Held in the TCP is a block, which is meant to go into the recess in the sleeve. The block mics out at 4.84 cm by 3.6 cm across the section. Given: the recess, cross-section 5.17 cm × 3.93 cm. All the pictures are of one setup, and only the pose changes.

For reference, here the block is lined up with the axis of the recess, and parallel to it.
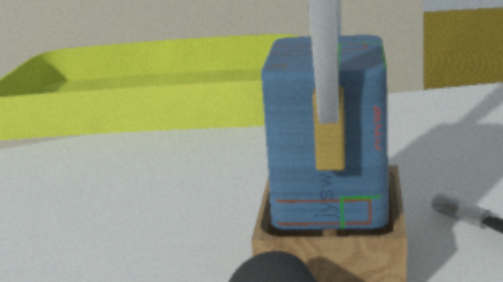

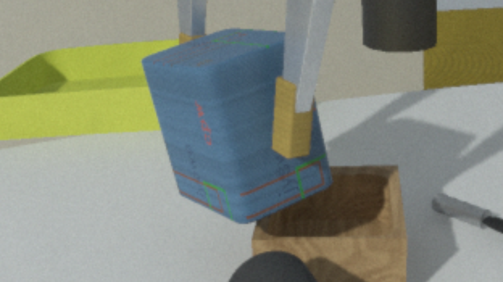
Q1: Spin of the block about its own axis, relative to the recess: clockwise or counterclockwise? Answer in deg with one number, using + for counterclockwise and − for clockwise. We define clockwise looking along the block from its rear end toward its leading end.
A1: 38
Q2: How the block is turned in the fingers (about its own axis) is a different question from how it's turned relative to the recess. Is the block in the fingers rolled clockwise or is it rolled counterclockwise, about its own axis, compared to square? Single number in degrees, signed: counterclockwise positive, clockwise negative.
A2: 1
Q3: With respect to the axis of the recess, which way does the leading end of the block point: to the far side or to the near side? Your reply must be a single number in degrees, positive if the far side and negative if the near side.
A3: -1
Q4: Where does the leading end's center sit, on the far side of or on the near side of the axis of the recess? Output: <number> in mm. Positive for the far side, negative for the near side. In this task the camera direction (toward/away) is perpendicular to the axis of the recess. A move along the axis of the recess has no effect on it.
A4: 2.0
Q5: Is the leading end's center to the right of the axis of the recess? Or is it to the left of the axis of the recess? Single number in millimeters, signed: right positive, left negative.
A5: -25.6

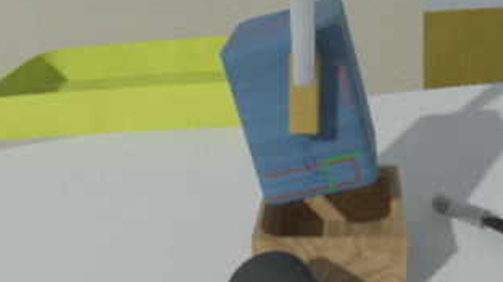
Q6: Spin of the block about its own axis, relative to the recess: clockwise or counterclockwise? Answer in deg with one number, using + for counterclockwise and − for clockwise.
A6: 0
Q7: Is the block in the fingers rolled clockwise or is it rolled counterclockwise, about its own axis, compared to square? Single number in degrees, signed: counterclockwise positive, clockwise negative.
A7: 0
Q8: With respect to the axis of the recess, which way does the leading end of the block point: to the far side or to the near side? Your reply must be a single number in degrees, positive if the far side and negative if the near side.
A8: 0
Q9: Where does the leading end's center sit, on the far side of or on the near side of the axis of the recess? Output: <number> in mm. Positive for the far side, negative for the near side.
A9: 2.6
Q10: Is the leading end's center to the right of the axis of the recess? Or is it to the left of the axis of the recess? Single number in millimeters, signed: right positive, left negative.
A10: -2.2

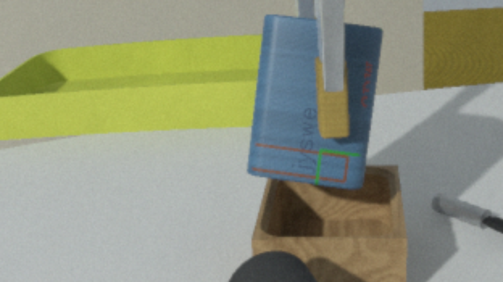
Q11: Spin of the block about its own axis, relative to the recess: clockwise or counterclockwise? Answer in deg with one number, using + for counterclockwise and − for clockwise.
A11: -1
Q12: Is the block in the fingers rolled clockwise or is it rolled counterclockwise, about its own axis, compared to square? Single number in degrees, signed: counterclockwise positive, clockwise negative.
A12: -12
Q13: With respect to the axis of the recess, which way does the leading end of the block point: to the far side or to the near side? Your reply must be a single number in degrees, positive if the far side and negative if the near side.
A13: -14
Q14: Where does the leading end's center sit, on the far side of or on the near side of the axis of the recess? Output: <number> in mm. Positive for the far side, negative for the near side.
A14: 4.3
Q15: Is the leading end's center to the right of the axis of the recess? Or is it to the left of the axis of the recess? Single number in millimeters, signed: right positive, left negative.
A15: -7.4

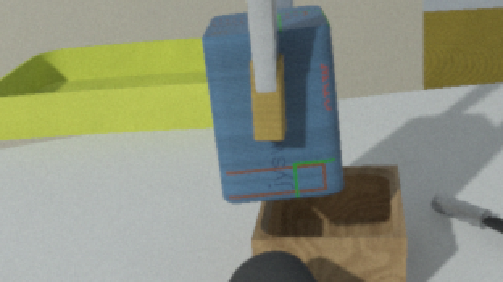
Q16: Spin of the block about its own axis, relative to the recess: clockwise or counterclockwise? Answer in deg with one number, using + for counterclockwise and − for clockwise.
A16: 6
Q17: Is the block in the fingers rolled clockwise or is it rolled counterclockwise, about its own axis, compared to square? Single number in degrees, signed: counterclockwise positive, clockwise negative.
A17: 6
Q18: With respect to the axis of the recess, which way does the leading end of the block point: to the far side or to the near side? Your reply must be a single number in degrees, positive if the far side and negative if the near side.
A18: -3
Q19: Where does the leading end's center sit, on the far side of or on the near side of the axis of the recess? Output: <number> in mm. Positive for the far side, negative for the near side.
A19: -5.0
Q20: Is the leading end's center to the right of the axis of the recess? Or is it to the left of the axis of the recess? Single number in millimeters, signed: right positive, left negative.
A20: -15.4

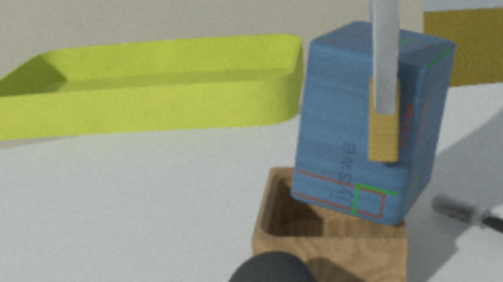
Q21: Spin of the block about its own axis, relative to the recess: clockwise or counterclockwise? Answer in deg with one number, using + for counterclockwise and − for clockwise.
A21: -18
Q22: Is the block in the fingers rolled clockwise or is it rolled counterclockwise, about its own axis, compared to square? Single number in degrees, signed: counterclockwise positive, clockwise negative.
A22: -18
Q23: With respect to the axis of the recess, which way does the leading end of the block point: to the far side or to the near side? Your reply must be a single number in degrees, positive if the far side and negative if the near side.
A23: 0
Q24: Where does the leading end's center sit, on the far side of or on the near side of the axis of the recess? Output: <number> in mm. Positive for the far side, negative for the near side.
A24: -0.1
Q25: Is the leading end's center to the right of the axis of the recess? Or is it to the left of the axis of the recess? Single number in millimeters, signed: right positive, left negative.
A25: 10.8

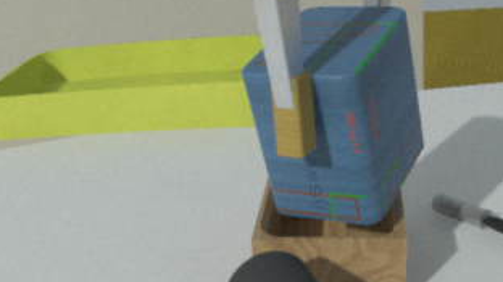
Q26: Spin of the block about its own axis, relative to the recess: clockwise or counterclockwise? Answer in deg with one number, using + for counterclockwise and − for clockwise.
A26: -23
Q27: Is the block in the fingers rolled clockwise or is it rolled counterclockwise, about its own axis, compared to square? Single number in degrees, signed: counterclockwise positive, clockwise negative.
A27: 0
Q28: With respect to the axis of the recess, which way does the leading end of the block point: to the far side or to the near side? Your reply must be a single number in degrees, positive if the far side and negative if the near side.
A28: 11
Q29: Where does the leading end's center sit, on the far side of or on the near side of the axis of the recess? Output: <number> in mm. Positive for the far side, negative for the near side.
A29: -1.9
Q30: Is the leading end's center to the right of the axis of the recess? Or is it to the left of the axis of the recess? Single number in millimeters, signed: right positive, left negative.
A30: 7.2

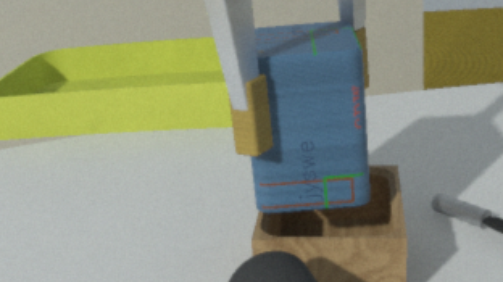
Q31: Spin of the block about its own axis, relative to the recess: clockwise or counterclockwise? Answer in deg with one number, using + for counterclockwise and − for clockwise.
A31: 5
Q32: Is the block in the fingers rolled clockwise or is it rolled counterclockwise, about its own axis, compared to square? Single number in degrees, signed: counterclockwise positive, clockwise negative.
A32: 31
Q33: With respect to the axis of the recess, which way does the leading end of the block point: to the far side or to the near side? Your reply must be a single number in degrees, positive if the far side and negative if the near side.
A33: -1
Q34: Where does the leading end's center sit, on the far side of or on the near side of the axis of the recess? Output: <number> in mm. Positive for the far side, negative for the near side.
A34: 6.8
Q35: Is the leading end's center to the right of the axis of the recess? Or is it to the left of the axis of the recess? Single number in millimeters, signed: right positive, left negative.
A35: -6.5
